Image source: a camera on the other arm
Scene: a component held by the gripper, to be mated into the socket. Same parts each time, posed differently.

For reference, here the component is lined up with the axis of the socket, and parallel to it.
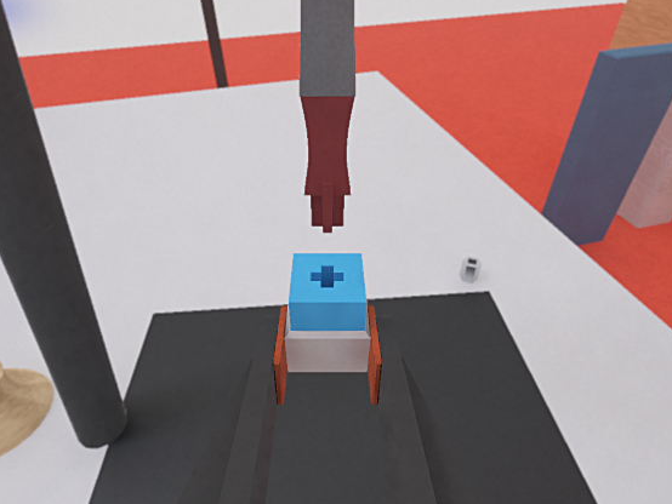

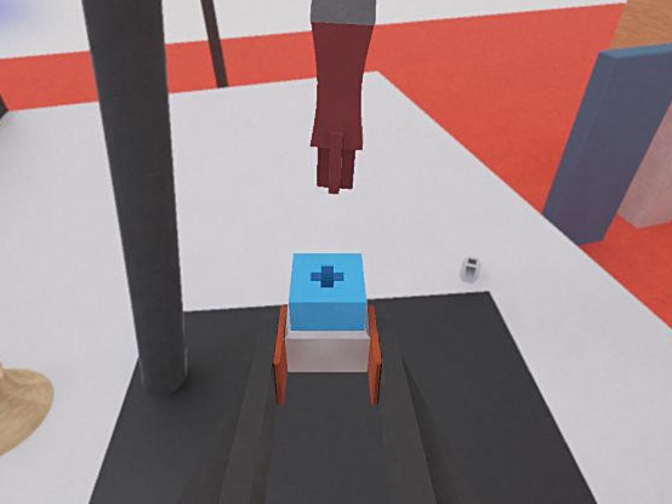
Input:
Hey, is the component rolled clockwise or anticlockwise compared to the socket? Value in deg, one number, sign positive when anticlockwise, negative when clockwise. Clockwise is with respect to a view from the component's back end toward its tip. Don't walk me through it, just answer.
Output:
-5
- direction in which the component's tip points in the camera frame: [-0.03, 0.77, 0.63]
